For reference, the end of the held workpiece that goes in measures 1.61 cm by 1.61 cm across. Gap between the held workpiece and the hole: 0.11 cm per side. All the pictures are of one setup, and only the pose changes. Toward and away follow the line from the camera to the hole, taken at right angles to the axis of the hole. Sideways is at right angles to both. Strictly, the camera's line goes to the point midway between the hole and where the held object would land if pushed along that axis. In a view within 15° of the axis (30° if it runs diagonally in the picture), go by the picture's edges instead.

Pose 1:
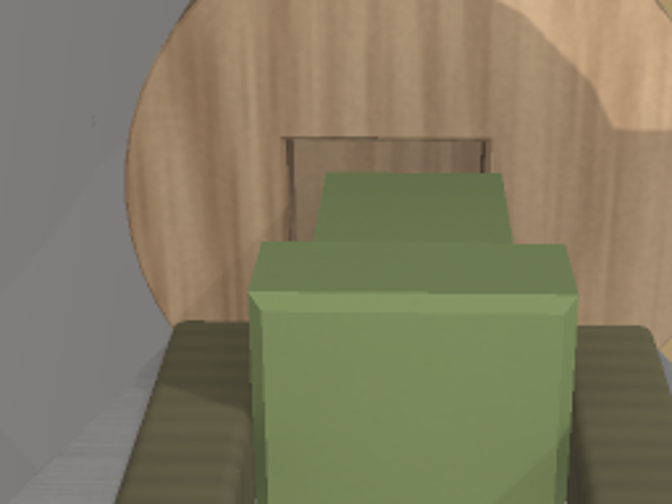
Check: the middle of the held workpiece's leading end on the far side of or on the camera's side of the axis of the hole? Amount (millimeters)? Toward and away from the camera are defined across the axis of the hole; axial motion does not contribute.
1.3 mm to the far side
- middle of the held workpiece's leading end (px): (413, 253)
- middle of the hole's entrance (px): (385, 233)

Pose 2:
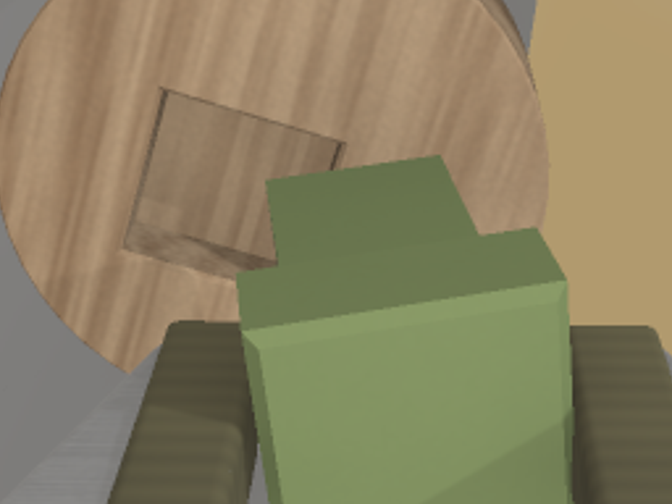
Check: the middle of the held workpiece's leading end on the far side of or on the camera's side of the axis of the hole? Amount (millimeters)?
3.6 mm to the camera's side
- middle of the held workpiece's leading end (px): (362, 245)
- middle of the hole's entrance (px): (229, 199)

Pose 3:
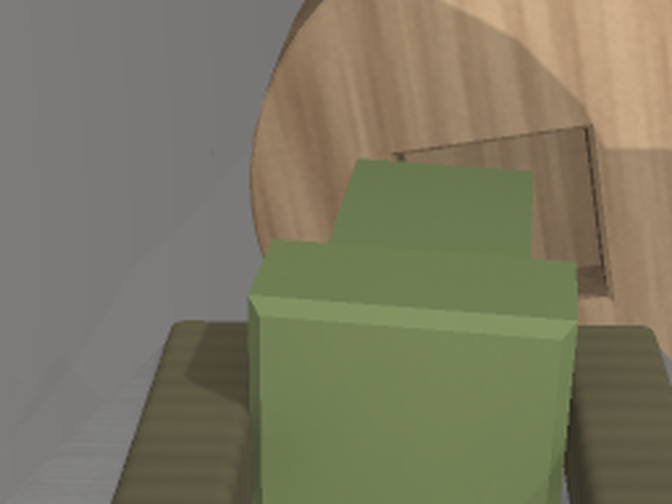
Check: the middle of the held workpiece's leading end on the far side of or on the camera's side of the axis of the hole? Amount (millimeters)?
1.7 mm to the camera's side
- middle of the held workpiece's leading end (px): (440, 243)
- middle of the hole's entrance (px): (505, 229)

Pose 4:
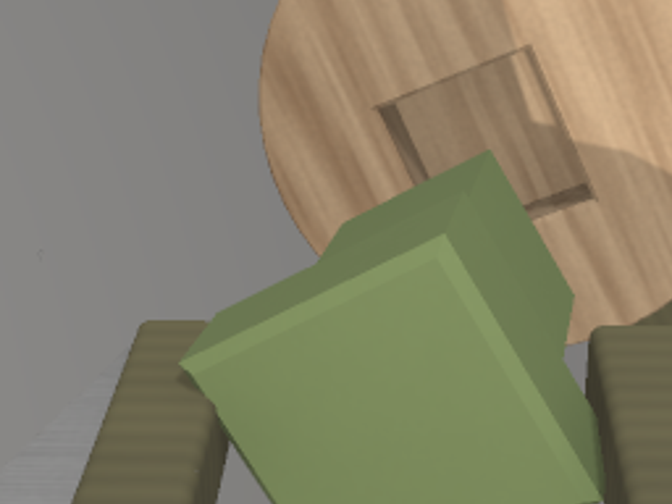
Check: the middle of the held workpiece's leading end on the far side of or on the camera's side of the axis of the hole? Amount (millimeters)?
1.5 mm to the far side
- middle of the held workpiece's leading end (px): (457, 258)
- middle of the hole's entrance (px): (484, 155)
